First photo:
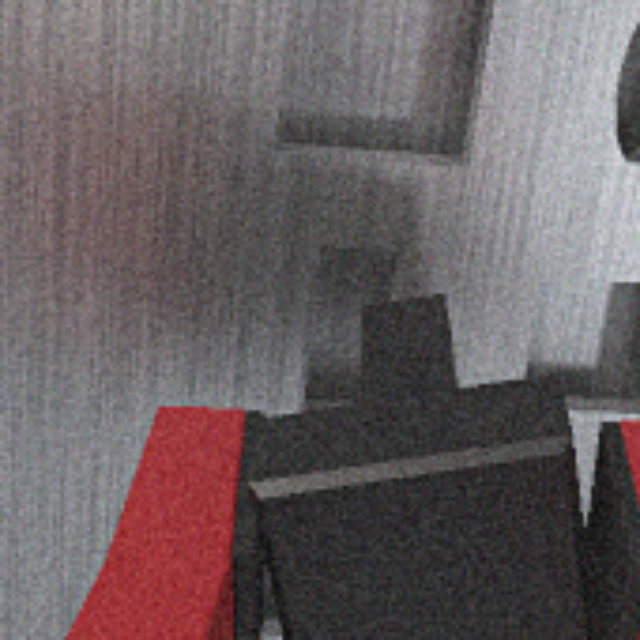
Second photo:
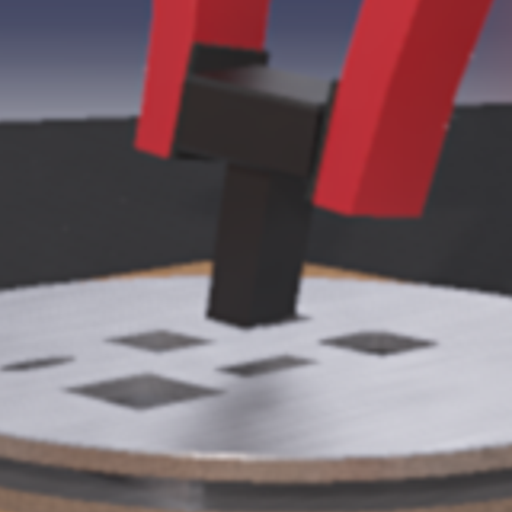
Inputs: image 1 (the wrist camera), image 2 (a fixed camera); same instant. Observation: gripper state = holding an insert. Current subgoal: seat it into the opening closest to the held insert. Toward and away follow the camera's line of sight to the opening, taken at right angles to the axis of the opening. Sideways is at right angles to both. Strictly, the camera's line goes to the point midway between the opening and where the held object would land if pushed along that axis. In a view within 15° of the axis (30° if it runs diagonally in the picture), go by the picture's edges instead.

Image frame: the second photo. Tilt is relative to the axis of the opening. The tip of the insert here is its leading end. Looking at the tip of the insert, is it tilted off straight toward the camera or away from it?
Away
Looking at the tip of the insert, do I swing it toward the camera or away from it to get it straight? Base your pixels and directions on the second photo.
Toward
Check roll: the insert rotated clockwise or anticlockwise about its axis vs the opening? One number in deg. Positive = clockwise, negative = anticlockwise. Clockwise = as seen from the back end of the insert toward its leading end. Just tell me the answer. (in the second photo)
-16
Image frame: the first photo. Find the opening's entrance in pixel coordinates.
(352, 334)
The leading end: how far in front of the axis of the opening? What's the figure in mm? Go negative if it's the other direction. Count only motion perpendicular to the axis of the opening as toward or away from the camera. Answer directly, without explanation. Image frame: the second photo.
-5.5
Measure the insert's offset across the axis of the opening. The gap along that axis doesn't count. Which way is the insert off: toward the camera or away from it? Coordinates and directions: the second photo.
Away from the camera, 5.5 mm.
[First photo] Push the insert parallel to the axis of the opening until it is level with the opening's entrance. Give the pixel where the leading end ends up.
(404, 353)
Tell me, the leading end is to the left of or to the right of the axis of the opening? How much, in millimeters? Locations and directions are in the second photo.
2.9 mm left
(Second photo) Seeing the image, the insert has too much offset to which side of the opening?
The left
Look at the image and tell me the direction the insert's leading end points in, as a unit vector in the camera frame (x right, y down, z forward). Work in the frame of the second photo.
[-0.14, 0.96, 0.24]
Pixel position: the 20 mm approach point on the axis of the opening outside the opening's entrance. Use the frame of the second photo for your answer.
(268, 252)
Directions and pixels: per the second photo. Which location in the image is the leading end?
(251, 316)
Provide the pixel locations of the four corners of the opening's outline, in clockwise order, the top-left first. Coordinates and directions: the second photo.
(210, 369), (286, 354), (322, 362), (246, 378)
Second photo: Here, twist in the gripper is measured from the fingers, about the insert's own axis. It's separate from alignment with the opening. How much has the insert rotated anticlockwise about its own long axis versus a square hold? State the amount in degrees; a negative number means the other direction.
12
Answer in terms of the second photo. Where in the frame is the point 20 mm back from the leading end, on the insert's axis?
(267, 207)
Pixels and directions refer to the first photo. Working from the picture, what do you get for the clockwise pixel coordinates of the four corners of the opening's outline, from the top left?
(320, 246), (405, 252), (383, 417), (302, 413)
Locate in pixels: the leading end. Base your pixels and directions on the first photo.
(417, 381)
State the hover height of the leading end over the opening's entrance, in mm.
7.6
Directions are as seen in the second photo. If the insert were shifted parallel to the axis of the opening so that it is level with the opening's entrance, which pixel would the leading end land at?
(250, 358)
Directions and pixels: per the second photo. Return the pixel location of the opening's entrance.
(266, 365)
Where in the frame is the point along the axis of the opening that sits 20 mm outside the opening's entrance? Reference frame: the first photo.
(382, 412)
